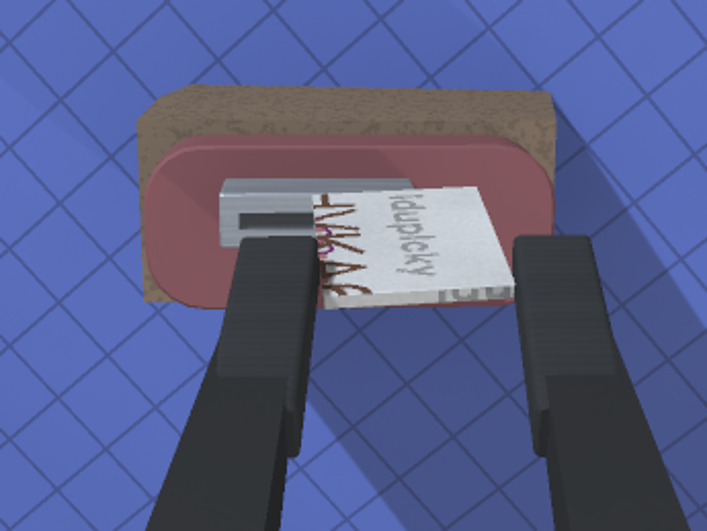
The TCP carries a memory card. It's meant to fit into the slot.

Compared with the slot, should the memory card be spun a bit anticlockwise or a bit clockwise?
clockwise

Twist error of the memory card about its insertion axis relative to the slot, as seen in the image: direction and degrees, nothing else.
counterclockwise 2.3°

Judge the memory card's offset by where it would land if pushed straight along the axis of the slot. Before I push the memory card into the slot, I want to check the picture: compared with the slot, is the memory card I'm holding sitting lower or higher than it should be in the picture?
higher

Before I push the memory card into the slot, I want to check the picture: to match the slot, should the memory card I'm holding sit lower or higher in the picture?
lower

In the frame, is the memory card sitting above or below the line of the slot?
Above

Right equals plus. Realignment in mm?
-11.0 mm

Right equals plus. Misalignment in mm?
11.0 mm

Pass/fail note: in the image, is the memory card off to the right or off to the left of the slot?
Off to the right

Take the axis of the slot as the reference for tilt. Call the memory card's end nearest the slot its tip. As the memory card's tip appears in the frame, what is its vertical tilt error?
Tip tilted up

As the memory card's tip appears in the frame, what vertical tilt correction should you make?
Tip tilted down

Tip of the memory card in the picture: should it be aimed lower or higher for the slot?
lower

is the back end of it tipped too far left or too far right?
right

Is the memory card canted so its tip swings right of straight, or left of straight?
Left

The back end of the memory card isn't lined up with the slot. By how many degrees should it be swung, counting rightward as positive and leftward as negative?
-1.8°
